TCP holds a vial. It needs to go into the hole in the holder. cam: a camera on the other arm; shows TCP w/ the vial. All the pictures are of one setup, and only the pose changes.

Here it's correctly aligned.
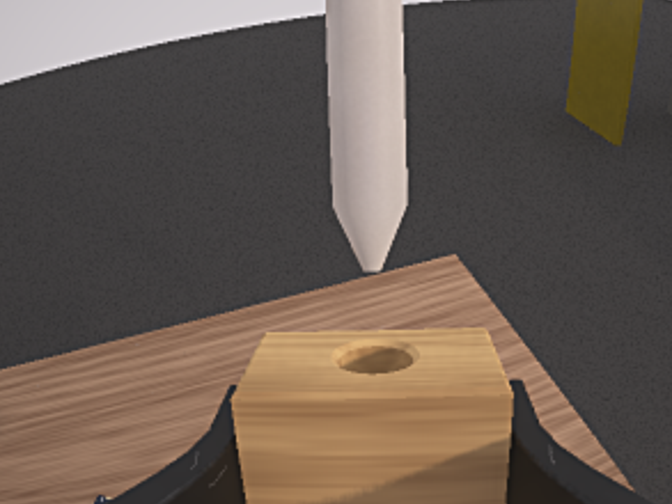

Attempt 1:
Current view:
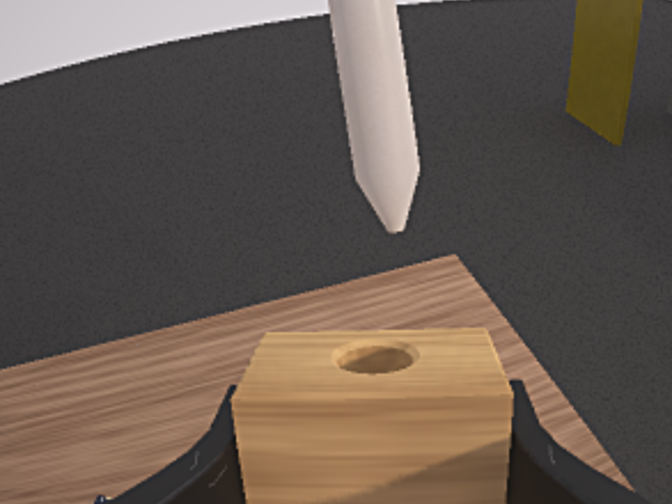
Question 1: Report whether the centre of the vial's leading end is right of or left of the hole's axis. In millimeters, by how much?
right, 4.5 mm
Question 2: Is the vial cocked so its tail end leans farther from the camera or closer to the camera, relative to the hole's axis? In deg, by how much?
closer, 1 degree
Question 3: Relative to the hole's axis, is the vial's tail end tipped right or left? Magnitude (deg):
left, 7 degrees
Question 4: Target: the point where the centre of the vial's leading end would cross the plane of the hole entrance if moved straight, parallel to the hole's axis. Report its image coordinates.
(398, 323)
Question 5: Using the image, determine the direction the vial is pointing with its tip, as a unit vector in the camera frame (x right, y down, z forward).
[0.15, 0.95, 0.27]

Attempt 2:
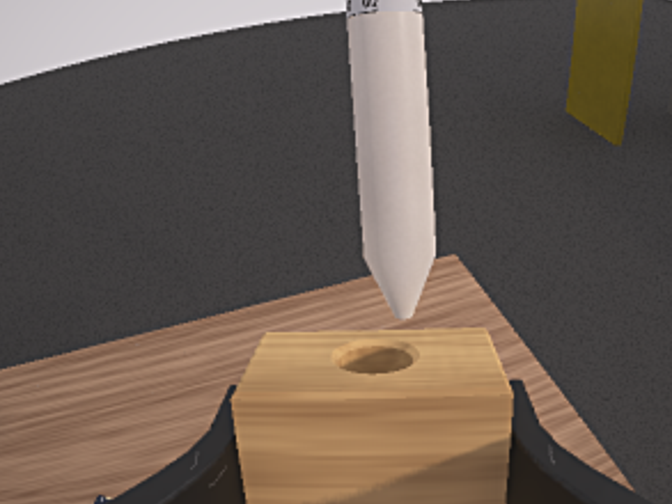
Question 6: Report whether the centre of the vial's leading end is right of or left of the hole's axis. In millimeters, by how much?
right, 5.2 mm
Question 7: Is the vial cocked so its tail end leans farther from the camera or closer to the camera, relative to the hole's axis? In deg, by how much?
farther, 1 degree
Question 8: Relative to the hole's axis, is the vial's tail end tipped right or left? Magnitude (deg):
left, 2 degrees
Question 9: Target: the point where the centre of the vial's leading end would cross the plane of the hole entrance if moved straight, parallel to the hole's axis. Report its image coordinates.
(404, 351)
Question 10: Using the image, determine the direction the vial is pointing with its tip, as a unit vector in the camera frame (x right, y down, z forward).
[0.07, 0.97, 0.25]

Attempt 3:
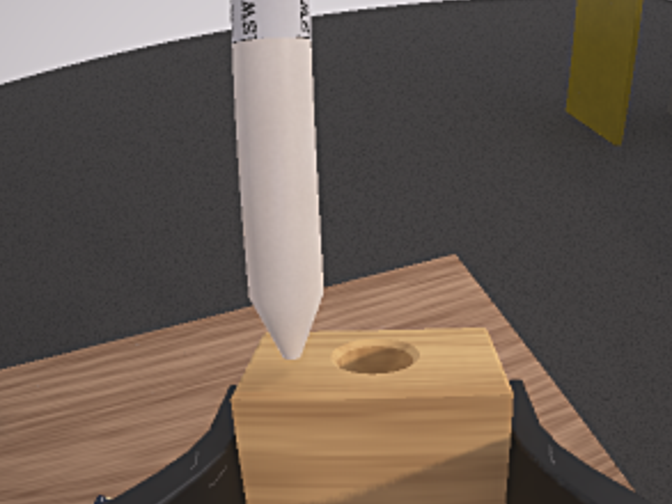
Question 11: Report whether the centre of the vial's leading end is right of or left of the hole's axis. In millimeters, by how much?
left, 14.5 mm
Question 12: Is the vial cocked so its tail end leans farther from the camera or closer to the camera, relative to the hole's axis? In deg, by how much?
farther, 2 degrees
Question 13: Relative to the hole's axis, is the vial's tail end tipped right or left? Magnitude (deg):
0 degrees
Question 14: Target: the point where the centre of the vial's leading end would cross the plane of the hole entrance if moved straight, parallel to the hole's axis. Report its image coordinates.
(293, 370)
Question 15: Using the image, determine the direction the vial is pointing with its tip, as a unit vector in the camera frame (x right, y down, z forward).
[0.04, 0.97, 0.24]

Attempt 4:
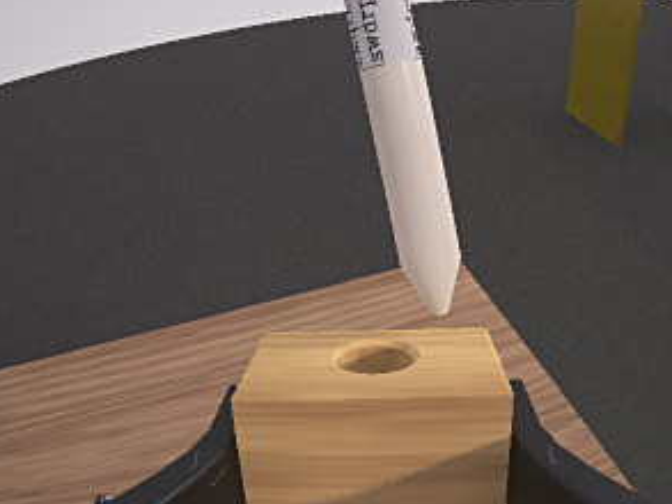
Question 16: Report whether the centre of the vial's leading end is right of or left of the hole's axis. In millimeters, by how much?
right, 12.8 mm
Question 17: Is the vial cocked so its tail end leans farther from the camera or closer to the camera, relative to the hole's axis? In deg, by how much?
farther, 2 degrees
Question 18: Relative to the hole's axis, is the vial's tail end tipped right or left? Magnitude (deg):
left, 10 degrees
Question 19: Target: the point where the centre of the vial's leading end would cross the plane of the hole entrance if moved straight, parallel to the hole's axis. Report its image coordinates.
(440, 315)
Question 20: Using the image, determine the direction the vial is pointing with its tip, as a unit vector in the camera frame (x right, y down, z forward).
[0.21, 0.95, 0.22]

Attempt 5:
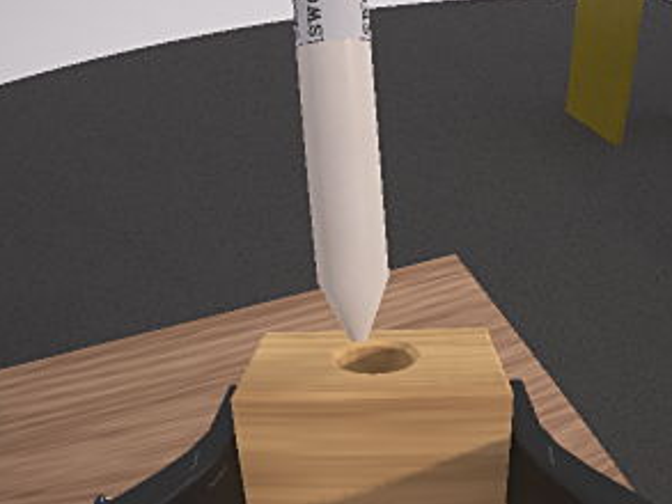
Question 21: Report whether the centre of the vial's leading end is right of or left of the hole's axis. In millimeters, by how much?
left, 2.8 mm
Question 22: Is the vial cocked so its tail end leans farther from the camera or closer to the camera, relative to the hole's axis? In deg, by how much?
farther, 2 degrees
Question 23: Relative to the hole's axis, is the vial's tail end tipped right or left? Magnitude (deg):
left, 3 degrees
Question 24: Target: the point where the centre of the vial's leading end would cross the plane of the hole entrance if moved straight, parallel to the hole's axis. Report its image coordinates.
(359, 352)
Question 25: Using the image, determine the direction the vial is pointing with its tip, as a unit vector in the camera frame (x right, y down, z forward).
[0.08, 0.97, 0.23]

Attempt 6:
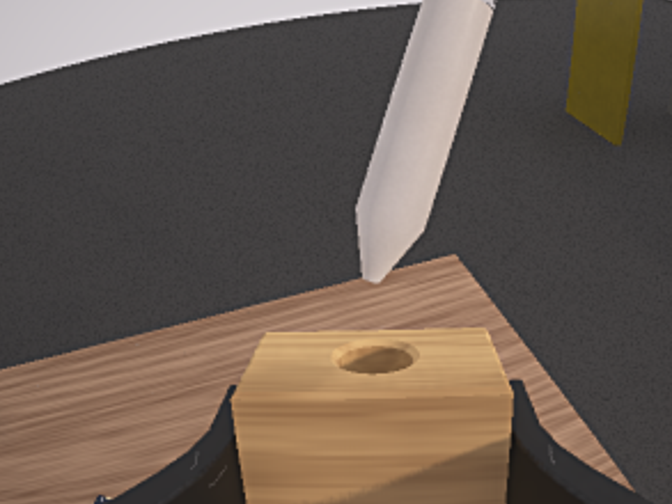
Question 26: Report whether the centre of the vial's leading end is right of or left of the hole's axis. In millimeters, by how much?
left, 0.3 mm
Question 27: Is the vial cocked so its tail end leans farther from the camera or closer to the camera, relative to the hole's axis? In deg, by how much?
farther, 7 degrees
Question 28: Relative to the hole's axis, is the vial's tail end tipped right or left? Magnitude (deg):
right, 19 degrees
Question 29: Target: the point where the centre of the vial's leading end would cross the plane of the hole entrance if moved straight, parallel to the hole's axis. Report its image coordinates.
(373, 351)
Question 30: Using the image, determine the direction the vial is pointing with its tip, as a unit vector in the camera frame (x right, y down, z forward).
[-0.30, 0.95, 0.12]

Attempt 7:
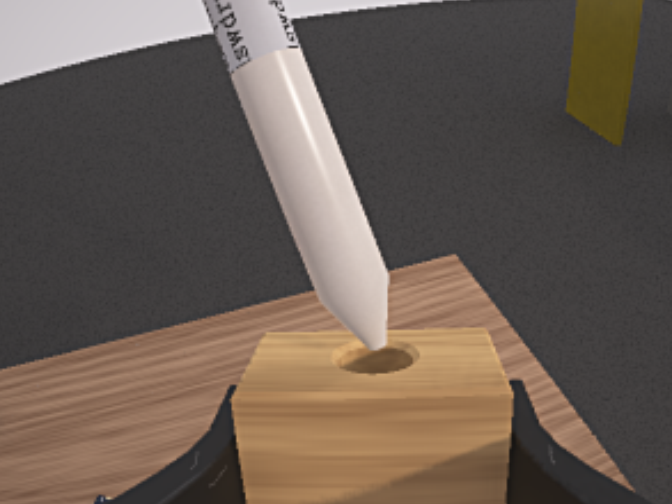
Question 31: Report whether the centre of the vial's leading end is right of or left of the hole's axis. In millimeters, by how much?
right, 0.5 mm
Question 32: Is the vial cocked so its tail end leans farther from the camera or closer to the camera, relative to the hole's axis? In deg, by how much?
farther, 5 degrees
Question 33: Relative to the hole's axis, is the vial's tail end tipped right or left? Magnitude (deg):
left, 19 degrees
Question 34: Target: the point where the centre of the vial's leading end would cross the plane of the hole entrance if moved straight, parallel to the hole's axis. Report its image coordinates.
(378, 362)
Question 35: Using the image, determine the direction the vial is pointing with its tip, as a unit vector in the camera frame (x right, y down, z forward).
[0.36, 0.92, 0.17]
